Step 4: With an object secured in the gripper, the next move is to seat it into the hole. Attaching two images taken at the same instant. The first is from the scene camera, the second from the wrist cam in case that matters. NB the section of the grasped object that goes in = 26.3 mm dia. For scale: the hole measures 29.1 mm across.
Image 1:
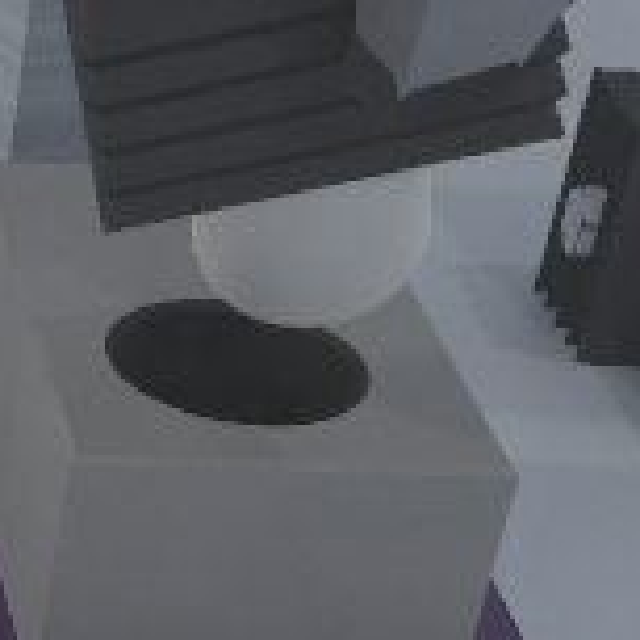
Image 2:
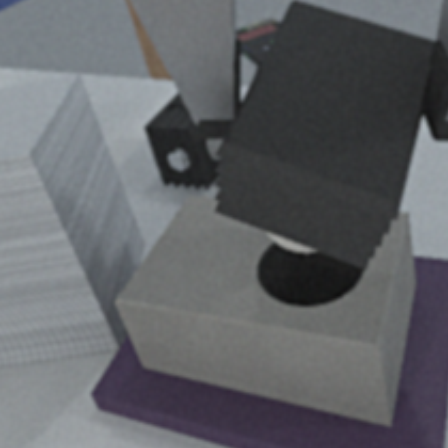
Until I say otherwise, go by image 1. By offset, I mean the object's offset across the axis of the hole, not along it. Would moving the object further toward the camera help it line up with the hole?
Yes
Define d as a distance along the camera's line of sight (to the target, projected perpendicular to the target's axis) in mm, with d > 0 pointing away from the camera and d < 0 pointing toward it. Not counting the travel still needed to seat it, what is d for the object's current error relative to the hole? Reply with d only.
3.6
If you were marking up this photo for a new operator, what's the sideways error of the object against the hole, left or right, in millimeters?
Right, 5.5 mm
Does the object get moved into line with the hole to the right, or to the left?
left
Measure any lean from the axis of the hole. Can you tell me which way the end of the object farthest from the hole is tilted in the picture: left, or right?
Left
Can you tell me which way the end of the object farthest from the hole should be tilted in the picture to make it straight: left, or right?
Right
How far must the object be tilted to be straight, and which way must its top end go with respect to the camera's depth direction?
28 degrees, top end away from the camera
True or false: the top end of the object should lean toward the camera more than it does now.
False
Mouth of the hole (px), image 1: x=237, y=360
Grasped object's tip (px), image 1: x=312, y=237
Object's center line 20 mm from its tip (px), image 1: x=305, y=112
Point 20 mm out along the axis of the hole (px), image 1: x=270, y=195
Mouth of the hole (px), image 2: x=309, y=264
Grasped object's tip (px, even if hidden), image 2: x=302, y=210
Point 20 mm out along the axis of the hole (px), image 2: x=298, y=210
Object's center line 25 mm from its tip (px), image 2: x=316, y=164
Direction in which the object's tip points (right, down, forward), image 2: [-0.03, 0.58, 0.81]
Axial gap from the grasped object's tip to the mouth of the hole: 14.5 mm
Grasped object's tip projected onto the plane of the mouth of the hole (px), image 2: x=310, y=248
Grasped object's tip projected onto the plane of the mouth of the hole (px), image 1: x=287, y=355
